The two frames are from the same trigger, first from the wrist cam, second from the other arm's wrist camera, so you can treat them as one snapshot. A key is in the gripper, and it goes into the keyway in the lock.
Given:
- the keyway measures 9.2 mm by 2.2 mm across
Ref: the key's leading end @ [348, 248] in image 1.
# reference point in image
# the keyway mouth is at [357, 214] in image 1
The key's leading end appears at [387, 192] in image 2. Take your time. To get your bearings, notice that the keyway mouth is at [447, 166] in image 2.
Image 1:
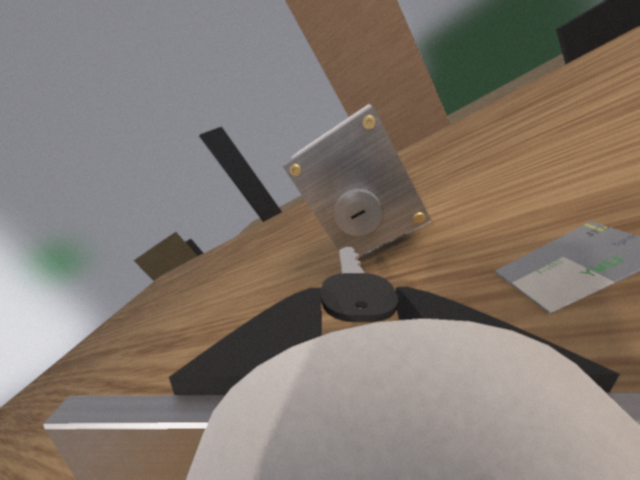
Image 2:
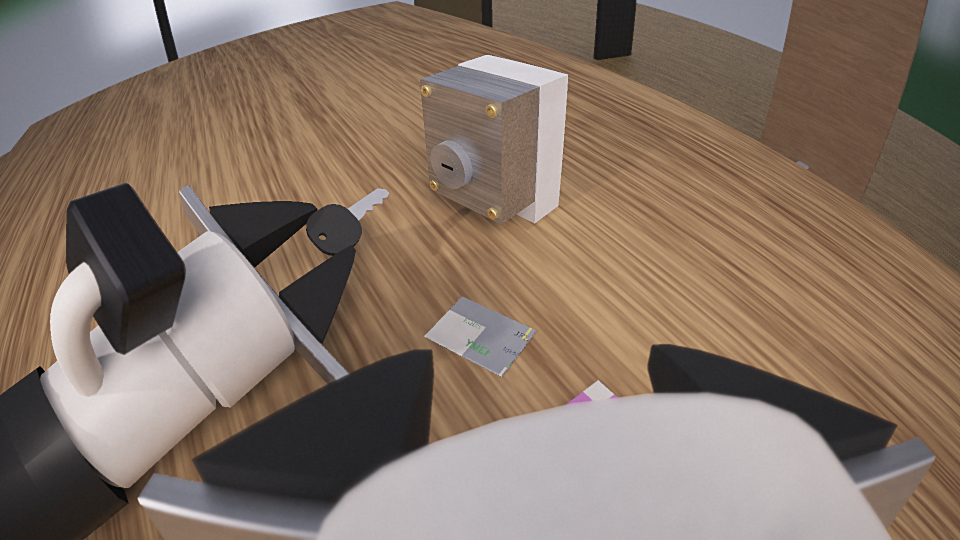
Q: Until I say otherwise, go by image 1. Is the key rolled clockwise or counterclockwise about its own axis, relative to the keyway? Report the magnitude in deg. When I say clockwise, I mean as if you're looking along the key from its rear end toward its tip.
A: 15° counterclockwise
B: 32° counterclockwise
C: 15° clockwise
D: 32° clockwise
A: D

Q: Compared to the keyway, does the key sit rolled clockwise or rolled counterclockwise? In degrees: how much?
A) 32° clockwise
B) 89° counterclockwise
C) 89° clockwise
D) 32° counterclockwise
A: A

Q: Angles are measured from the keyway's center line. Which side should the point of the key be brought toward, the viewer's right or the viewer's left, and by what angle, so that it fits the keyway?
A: The viewer's right, 6°

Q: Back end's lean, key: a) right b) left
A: a
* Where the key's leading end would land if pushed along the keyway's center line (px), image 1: [349, 219]
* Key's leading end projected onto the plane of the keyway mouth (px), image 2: [439, 163]
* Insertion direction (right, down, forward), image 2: [0.67, -0.51, 0.54]
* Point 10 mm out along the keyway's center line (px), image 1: [358, 220]

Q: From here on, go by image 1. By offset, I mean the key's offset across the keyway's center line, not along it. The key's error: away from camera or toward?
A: Away from the camera.

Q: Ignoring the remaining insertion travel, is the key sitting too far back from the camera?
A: Yes.
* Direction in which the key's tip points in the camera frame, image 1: [0.00, -0.40, 0.92]
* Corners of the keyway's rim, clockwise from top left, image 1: [350, 216], [364, 209], [365, 212], [352, 219]

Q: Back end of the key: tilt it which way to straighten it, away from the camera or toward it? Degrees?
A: Away from the camera, 2°

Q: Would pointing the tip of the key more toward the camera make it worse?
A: No
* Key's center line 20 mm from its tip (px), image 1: [352, 270]
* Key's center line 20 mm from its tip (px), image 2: [359, 211]
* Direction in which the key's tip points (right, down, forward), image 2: [0.59, -0.57, 0.57]

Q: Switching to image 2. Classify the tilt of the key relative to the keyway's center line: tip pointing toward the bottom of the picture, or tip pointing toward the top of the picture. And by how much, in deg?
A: 5° up

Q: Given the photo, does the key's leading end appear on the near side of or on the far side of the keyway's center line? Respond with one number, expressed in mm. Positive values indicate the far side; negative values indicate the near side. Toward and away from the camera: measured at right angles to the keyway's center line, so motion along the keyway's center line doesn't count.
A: 5

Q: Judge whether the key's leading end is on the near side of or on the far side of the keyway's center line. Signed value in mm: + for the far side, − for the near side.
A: 5
